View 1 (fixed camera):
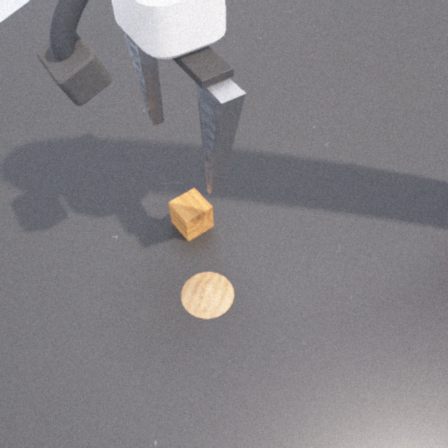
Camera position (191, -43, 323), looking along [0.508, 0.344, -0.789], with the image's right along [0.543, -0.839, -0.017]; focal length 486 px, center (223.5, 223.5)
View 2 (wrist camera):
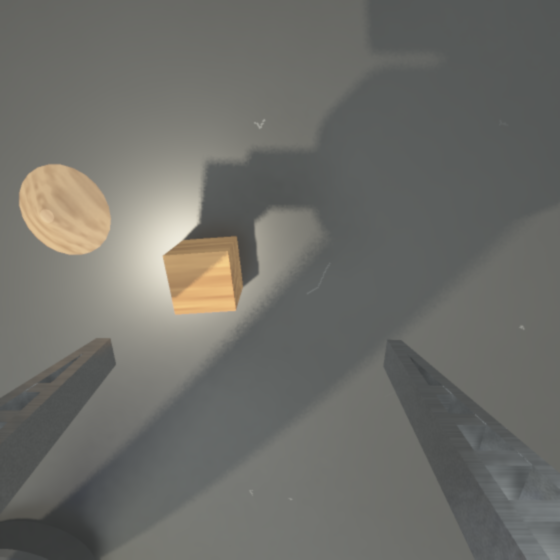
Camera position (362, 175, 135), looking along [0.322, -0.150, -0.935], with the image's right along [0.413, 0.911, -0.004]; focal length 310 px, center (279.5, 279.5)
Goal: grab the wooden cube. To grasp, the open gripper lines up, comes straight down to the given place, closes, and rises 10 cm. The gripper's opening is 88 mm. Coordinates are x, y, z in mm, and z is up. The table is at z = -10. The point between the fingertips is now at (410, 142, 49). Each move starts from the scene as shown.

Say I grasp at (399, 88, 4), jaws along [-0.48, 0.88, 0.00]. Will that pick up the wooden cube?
No.

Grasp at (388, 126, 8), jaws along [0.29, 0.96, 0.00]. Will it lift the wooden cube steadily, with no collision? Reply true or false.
true

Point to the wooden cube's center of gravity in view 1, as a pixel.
(191, 214)

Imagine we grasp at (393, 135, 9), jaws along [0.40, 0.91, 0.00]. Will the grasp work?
Yes

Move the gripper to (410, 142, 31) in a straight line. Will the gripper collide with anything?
No.

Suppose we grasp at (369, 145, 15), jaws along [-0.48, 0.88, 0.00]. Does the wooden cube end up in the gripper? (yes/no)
no

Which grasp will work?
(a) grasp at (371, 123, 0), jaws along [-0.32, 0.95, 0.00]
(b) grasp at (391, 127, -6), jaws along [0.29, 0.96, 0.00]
(b)

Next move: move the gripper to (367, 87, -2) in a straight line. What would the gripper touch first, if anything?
The wooden cube

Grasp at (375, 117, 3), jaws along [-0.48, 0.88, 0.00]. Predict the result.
It slips out as the fingers close.

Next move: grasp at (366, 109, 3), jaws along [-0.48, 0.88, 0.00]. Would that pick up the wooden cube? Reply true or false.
false
